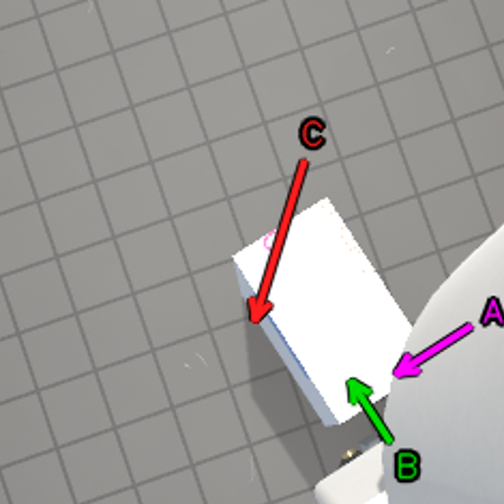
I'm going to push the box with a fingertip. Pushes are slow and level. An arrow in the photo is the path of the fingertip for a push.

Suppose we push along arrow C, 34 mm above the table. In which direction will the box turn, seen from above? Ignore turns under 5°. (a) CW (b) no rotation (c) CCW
c
